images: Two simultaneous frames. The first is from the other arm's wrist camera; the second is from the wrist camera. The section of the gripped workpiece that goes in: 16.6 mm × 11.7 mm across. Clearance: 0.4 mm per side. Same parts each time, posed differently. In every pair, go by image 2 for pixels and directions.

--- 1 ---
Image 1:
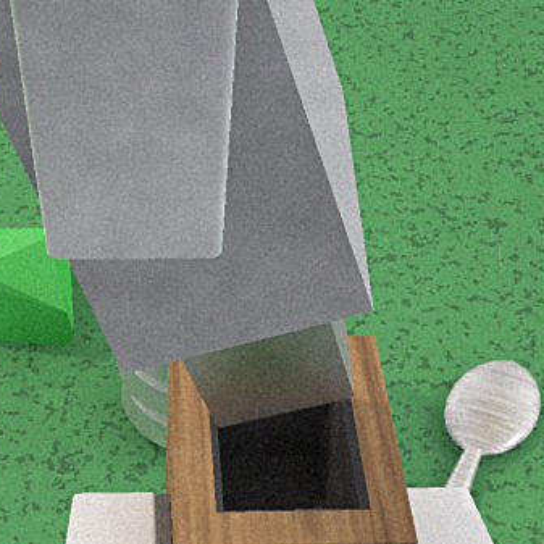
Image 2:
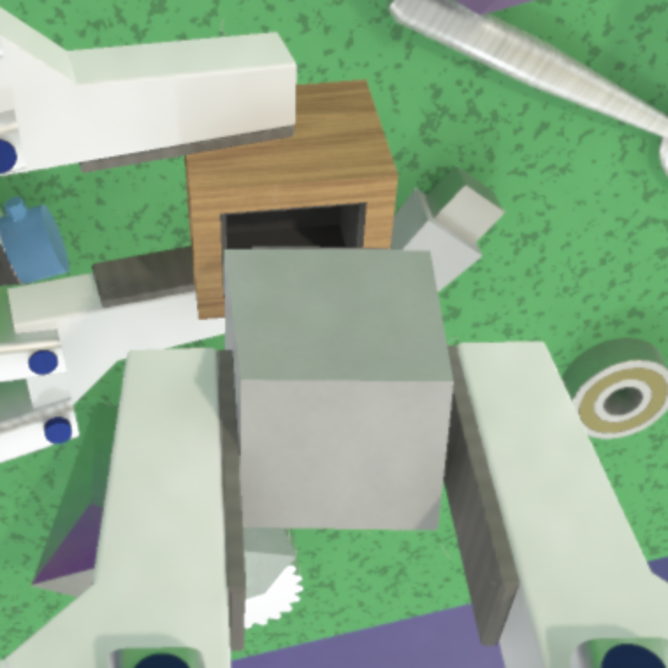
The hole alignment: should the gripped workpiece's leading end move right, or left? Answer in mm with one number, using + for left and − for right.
+2.2

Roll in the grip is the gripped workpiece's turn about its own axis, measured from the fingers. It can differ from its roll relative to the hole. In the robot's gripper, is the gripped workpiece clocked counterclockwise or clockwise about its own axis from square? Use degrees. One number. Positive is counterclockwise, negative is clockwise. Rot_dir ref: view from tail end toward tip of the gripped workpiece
0

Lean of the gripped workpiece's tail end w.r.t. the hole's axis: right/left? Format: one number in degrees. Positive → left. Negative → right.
+1

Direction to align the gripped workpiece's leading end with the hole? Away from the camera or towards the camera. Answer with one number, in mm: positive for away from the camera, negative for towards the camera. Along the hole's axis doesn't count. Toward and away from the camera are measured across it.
+0.8

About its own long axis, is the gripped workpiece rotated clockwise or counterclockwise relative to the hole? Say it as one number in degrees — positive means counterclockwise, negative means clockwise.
-2
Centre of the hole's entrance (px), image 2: (292,251)

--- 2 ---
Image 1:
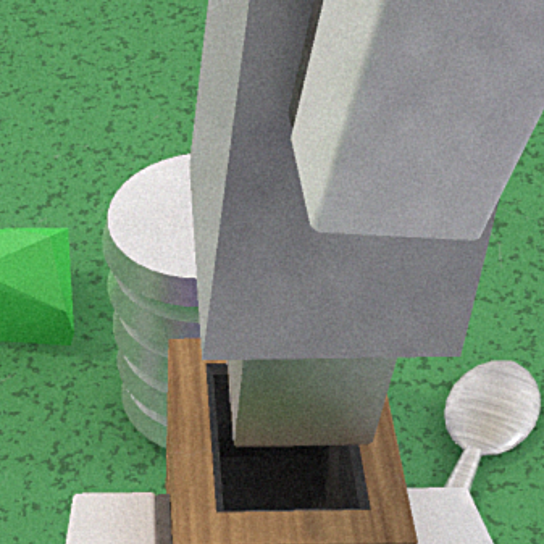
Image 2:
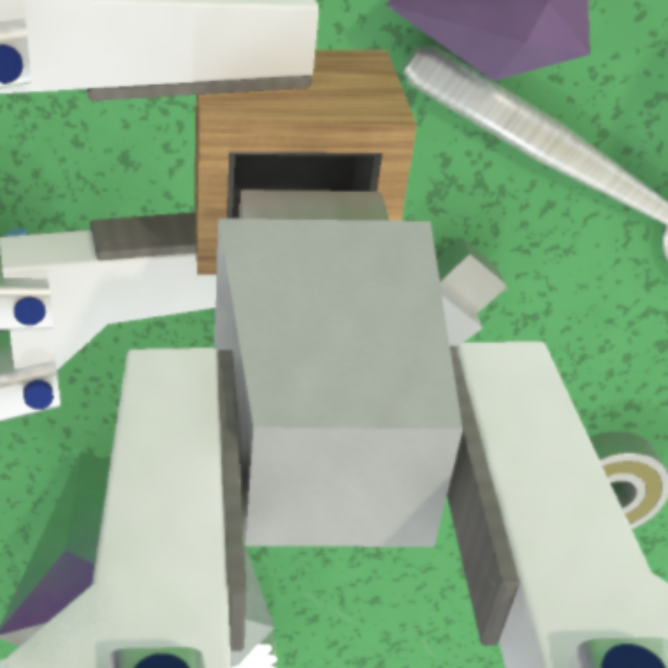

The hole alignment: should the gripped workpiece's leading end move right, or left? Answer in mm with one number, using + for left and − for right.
0.0

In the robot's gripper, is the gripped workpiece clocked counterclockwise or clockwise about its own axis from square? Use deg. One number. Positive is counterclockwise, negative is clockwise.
-2

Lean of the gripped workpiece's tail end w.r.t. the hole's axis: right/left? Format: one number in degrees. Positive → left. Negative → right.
+1

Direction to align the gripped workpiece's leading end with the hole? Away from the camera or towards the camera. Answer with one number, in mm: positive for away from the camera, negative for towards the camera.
0.0

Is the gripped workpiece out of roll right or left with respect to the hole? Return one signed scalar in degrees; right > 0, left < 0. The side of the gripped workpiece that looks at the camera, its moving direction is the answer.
0
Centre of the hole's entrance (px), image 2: (301,203)
